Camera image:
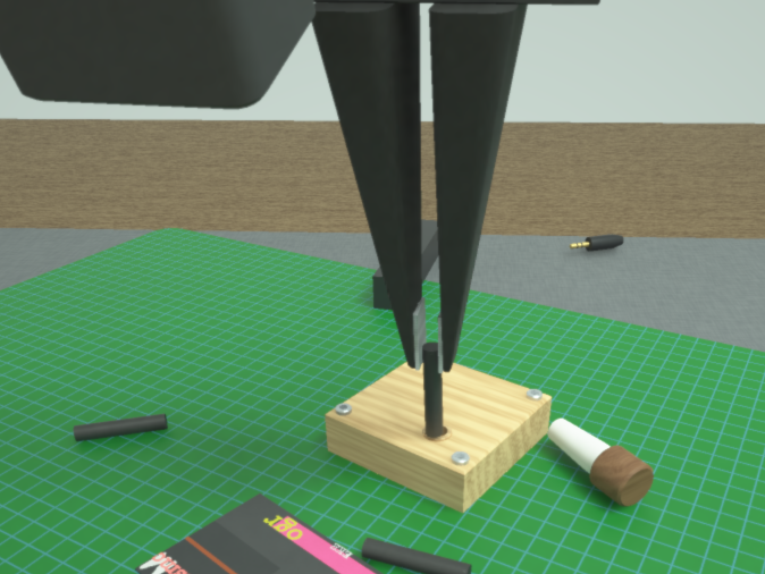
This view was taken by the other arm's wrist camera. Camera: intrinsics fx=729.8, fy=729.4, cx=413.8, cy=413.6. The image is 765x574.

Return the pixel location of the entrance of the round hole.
[437, 430]
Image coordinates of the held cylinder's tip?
[434, 432]
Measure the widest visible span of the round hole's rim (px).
22 px
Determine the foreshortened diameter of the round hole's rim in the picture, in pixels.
12 px
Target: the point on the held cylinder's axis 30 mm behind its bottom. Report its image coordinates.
[432, 364]
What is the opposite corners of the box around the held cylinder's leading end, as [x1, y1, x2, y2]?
[425, 426, 443, 437]
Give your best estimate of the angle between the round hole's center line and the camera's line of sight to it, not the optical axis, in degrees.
55.9°
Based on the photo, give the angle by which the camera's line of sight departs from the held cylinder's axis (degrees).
54.5°
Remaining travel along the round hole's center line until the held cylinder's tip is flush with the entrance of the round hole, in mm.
1 mm
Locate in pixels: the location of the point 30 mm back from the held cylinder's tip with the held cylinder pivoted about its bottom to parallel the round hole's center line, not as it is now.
[435, 364]
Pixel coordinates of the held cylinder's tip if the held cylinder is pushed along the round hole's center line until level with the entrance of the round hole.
[434, 435]
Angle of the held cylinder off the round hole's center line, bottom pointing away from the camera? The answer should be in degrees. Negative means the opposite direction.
+1.3
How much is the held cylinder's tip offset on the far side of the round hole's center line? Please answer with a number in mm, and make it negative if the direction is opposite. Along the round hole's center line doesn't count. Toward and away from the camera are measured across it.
-3
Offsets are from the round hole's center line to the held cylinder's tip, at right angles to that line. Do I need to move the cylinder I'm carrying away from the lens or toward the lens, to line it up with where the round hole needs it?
I need to move it away from the lens.
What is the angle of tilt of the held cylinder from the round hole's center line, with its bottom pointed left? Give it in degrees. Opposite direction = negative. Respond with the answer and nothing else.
-1.8
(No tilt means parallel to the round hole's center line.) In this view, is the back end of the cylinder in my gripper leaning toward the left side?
Yes
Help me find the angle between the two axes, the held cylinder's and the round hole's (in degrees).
2.2°
